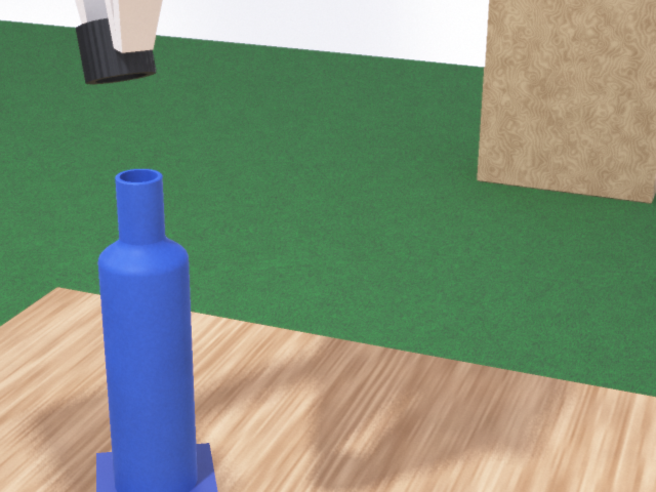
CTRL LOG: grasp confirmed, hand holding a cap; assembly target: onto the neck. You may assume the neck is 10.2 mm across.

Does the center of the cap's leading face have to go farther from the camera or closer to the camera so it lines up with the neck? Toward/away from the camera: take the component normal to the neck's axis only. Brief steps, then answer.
Leading end at (121, 78), neck at (138, 176)
Gap along the axis ≈ 21.1 mm
Pushed straight on, it lands at (126, 171)
Its miss has a component of 5.5 px farther from the camera
Scale that way ≈ 1.46 px/mm
Offset = 5.5 / 1.46 = 3.8 mm
Final answer: Closer
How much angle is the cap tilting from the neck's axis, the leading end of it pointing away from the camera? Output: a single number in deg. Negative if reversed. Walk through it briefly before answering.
If it were straight, the cap would be seen about 76° from end-on
It's seen about 96° from end-on
Its top leans 96 - 76 = 20° farther from the camera, so its leading end points closer to the camera
Final answer: -20
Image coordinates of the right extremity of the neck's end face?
(162, 175)
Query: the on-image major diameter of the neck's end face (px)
47 px
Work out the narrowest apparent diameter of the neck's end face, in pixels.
15 px
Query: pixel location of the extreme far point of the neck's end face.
(138, 168)
